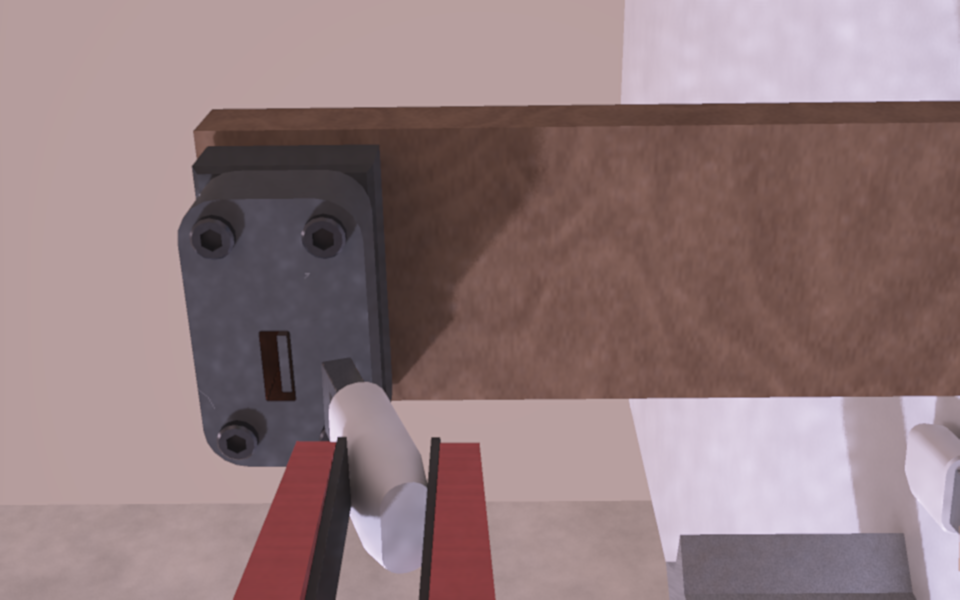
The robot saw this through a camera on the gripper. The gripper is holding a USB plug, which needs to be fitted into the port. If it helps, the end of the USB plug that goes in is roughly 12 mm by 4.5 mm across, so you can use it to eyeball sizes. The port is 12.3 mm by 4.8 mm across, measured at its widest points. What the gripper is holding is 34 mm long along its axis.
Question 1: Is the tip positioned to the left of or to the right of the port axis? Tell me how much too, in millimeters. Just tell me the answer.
right, 10 mm
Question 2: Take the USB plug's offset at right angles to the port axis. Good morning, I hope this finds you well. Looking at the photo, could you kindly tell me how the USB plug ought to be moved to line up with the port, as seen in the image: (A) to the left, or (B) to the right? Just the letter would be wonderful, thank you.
A
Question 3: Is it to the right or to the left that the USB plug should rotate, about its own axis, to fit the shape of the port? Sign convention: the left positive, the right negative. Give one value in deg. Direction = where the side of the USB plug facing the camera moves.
1.1
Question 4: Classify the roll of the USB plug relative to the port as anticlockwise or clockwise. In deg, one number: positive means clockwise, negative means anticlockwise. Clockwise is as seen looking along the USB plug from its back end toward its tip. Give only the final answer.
1.1
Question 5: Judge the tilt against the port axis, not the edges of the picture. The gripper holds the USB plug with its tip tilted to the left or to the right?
The tip is tilted to the left.
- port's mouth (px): [277, 366]
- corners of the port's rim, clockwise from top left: [258, 330], [289, 330], [296, 401], [265, 401]
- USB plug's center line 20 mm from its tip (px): [374, 466]
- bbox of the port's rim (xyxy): [258, 330, 296, 401]
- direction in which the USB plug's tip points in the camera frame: [-0.35, -0.41, 0.84]
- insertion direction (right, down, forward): [0.01, -0.42, 0.91]
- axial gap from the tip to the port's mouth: 6 mm
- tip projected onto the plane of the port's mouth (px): [342, 374]
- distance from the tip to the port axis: 10 mm
